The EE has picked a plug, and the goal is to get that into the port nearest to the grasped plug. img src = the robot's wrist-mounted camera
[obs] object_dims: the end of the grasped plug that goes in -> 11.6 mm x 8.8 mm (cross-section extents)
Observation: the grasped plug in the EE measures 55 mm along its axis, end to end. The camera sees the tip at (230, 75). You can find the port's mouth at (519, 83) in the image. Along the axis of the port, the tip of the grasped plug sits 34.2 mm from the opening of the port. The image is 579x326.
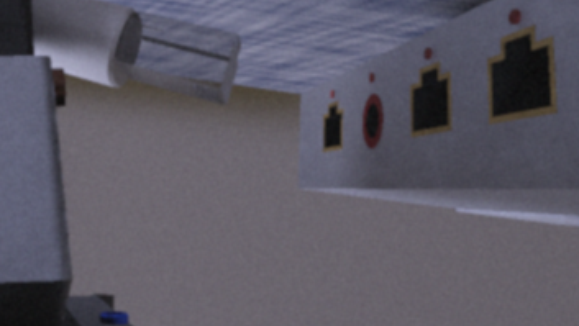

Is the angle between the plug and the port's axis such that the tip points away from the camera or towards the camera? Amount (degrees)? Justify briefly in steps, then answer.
If it were straight, the plug would be seen about 81° from end-on
It's seen about 97° from end-on
Its rear end leans 97 - 81 = 16° away from the camera, so its tip points towards the camera
So: towards, 16°
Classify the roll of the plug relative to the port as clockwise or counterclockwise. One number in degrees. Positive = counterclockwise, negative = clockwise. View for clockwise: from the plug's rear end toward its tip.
2
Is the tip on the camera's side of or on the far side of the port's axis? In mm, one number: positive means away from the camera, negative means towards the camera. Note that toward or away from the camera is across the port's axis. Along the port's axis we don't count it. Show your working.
Tip at (230, 75), port at (519, 83)
Gap along the axis ≈ 34.2 mm
Pushed straight in, it lands at (506, 102)
Its miss has a component of 11.0 px away from the camera
Scale that way ≈ 4.56 px/mm
Offset = 11.0 / 4.56 = 2.4 mm
So: 2.4
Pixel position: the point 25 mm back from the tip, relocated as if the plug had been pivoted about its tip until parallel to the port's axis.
(52, 58)
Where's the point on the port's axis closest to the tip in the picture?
(234, 57)
